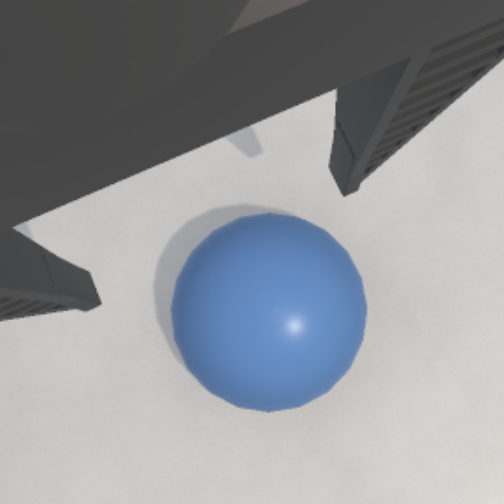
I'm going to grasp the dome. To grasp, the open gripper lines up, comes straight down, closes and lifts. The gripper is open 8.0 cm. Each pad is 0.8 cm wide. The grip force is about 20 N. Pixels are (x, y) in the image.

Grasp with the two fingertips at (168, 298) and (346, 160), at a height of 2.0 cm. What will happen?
It slips out as the fingers close.
